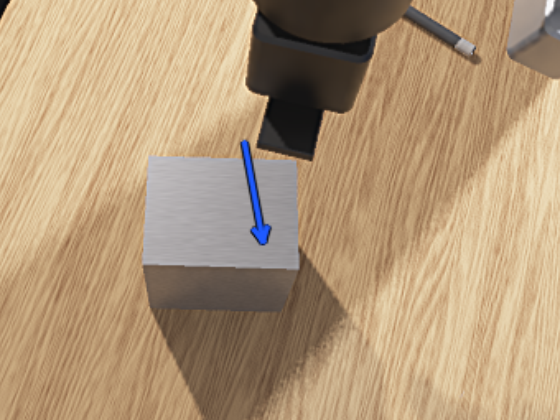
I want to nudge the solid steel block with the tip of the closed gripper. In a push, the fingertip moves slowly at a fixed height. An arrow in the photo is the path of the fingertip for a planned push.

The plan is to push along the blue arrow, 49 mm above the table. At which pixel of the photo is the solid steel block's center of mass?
(218, 238)

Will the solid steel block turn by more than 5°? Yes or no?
Yes
